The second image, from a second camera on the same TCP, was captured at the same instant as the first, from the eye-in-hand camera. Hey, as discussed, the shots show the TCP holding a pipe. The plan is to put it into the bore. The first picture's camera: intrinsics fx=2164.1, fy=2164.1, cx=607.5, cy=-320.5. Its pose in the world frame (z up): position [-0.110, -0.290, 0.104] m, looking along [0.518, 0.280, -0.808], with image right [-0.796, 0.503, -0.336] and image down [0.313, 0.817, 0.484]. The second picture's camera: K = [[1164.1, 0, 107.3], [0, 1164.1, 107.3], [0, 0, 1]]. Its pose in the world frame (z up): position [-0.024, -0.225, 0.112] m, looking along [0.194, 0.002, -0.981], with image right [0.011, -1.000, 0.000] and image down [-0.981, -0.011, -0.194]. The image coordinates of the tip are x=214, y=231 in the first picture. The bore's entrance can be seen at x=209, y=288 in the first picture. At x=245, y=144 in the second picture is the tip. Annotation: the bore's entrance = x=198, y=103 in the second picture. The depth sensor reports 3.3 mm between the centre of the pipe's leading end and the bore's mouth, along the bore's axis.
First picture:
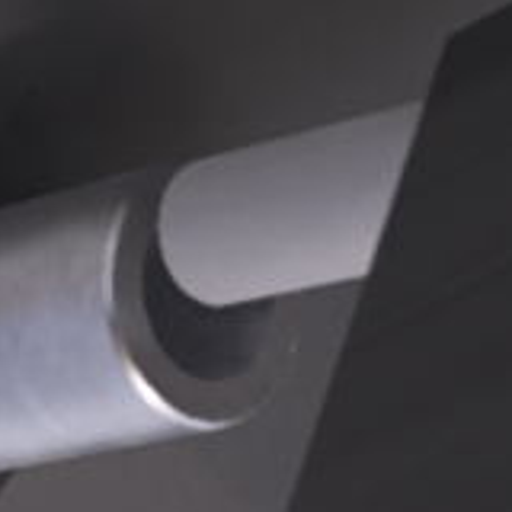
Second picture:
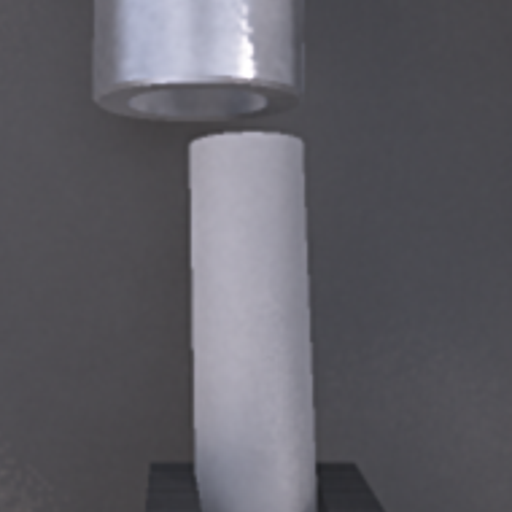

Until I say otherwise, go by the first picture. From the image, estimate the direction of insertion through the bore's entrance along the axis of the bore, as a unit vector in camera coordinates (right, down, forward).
[-0.80, 0.31, 0.52]
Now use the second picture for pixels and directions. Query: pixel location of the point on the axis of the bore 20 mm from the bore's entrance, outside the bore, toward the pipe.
x=199, y=352
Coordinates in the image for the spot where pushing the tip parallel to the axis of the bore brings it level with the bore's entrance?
x=245, y=104
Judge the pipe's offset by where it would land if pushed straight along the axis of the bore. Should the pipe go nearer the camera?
Yes
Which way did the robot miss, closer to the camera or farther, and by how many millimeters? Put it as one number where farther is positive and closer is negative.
+0.7 mm
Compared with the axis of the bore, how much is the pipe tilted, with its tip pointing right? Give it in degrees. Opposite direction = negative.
-1
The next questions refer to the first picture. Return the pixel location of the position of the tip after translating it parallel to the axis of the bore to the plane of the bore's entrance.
x=178, y=240
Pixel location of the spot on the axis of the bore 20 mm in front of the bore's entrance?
x=443, y=233
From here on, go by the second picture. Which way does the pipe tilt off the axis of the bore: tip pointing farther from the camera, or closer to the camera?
Farther
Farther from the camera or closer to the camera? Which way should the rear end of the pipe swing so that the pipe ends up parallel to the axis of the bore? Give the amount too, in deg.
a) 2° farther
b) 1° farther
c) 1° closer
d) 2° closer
a
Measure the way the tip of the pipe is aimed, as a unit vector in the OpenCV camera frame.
[0.00, -0.97, 0.23]
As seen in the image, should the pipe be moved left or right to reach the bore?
Left
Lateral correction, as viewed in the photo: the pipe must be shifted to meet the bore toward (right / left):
Left
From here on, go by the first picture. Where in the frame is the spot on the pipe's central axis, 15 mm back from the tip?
x=383, y=191
